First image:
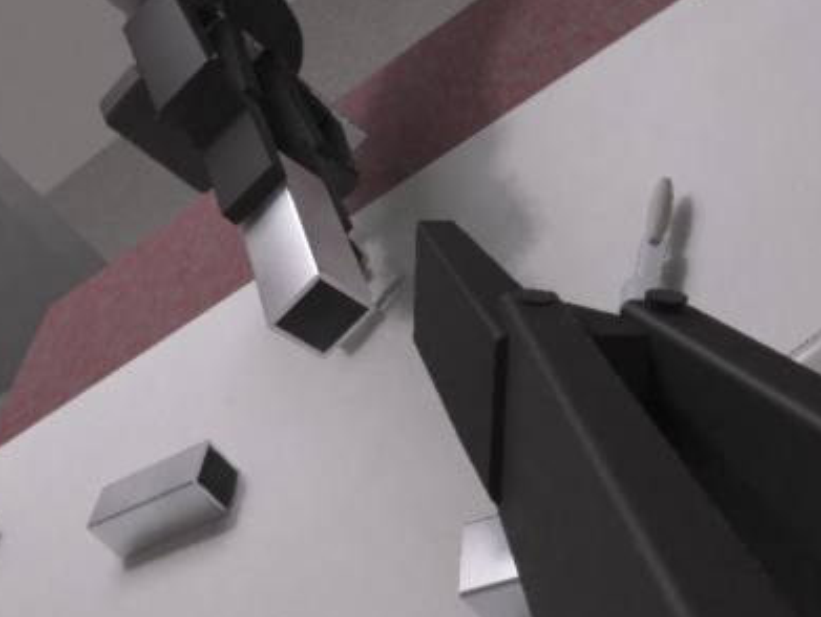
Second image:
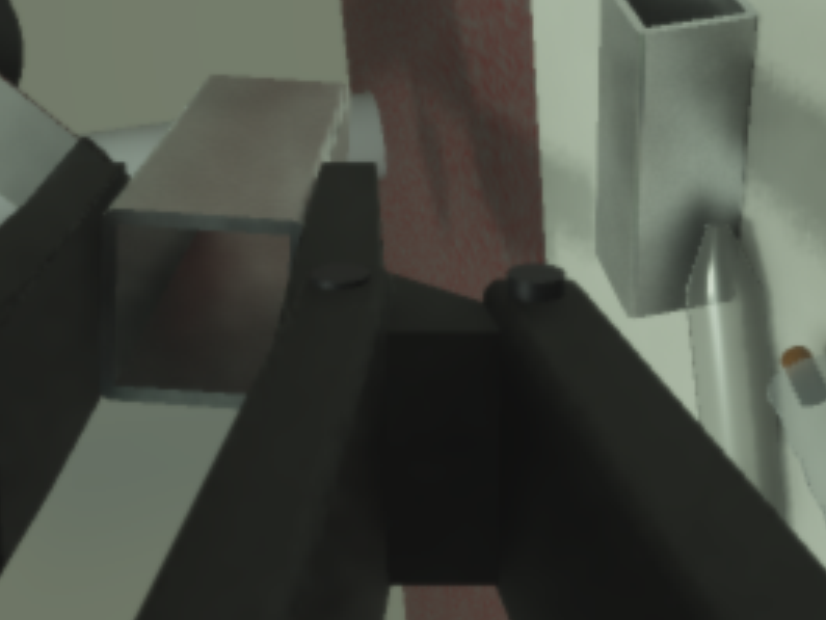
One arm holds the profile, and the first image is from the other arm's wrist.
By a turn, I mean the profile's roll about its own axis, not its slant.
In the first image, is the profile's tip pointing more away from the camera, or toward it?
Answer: Toward
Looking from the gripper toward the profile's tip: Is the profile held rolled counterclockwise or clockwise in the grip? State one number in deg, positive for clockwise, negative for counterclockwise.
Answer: 4
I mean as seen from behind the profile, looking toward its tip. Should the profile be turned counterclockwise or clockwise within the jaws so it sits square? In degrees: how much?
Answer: Counterclockwise, 4 deg
